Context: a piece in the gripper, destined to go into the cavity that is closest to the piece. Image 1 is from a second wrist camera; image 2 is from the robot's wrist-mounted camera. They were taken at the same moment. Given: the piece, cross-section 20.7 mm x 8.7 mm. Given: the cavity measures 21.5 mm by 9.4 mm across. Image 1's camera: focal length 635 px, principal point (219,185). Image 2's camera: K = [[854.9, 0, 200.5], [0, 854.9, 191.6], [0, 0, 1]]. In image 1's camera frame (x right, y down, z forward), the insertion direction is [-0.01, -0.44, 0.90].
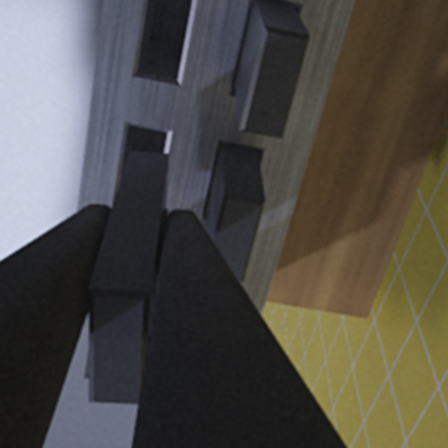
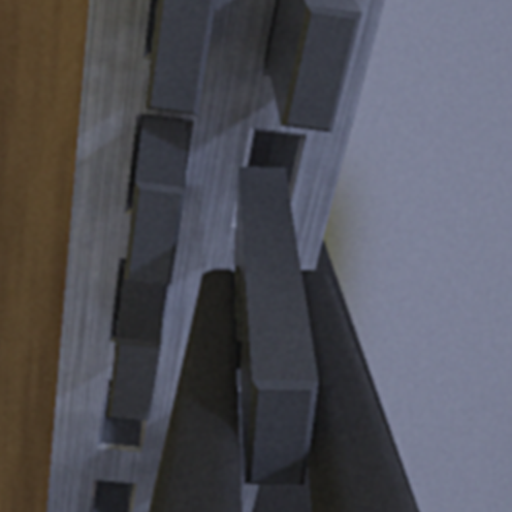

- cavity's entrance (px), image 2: (268,181)
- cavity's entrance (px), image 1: (141,170)
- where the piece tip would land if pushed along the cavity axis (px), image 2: (254,181)
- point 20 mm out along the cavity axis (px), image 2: (276,235)
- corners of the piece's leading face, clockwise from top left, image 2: (242,168), (280,169), (273,251), (238,250)
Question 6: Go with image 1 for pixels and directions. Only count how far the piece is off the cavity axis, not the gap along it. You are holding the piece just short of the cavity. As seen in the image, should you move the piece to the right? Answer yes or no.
No
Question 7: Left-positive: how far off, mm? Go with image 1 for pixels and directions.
-2.7 mm
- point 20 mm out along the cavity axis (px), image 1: (131,209)
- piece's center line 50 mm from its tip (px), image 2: (277,407)
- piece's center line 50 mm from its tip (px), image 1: (122,328)
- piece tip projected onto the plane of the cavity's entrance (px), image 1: (152,171)
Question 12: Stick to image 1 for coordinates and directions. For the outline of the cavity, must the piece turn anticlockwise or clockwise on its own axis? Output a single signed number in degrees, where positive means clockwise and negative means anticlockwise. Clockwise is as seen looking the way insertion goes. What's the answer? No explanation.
7
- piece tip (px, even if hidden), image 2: (258,211)
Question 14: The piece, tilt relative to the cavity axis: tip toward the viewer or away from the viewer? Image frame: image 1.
away
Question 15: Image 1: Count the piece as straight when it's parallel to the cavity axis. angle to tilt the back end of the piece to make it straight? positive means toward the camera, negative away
-3°
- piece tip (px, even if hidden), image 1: (147,193)
